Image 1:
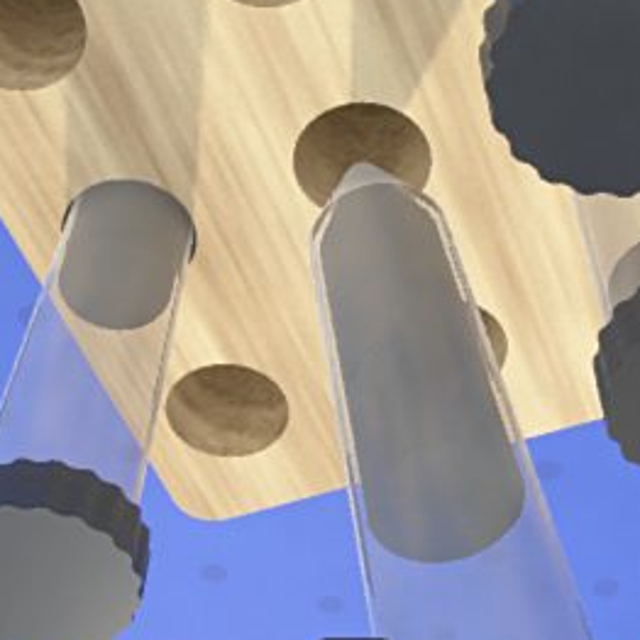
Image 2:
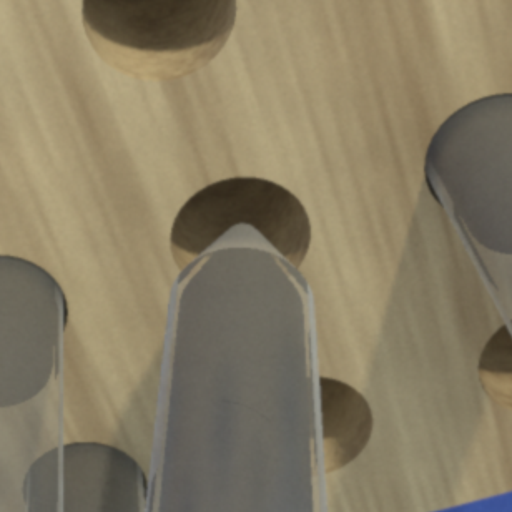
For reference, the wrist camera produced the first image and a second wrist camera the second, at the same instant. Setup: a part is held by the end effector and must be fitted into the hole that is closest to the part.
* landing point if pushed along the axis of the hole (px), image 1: [362, 169]
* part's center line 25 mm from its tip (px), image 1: [387, 273]
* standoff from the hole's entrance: 2 mm
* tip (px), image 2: [242, 237]
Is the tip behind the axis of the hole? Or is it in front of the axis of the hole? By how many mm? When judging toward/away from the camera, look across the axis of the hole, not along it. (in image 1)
1 mm behind
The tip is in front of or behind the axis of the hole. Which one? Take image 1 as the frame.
behind
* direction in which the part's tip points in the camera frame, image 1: [-0.14, -0.45, 0.89]
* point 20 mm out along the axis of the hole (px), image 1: [362, 239]
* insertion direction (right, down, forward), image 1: [0.00, -0.47, 0.88]
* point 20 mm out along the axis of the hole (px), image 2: [258, 314]
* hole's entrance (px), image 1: [362, 162]
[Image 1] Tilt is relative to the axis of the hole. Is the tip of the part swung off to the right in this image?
No.
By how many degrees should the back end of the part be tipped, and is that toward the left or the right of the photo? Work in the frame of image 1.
8°, toward the left.
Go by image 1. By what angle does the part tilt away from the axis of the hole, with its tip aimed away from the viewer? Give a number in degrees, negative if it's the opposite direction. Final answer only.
1
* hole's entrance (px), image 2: [240, 238]
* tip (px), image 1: [362, 176]
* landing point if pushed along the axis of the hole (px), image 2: [241, 231]
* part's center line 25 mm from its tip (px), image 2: [240, 338]
